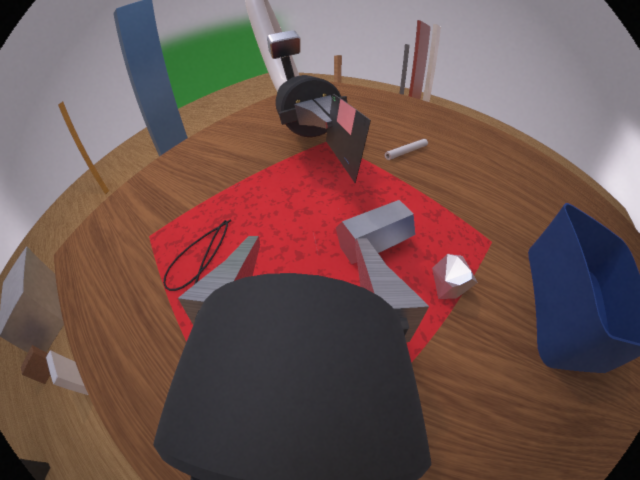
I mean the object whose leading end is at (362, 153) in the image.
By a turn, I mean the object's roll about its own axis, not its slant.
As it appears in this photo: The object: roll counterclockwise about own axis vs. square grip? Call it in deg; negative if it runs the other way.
-17
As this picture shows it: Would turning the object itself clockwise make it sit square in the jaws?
no
